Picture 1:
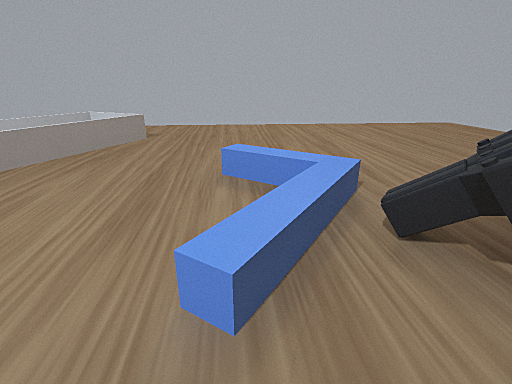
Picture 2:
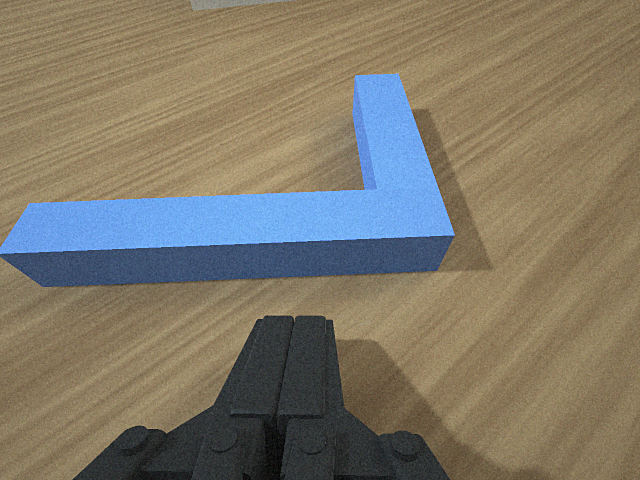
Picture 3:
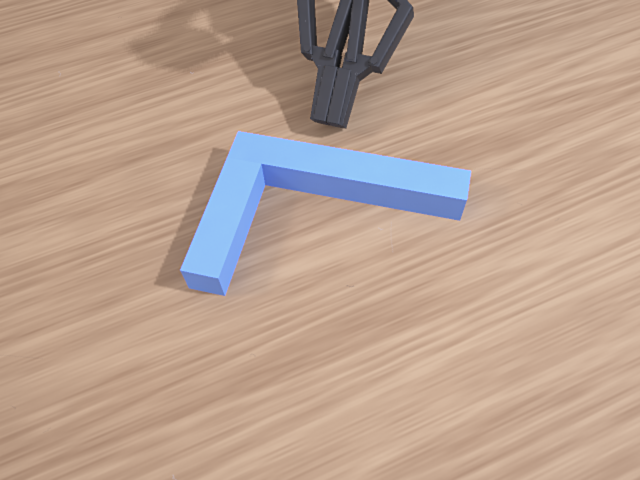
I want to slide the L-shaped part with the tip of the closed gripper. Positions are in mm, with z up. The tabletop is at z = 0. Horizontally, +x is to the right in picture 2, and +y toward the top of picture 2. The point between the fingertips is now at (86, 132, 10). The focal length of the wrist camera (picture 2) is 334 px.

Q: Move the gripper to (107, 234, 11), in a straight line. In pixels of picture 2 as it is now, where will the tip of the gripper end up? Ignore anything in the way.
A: (349, 131)

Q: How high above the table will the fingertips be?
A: 11 mm

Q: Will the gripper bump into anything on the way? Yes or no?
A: Yes

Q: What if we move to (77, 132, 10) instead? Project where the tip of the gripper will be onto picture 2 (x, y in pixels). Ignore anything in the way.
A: (266, 345)

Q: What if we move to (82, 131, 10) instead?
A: (282, 348)
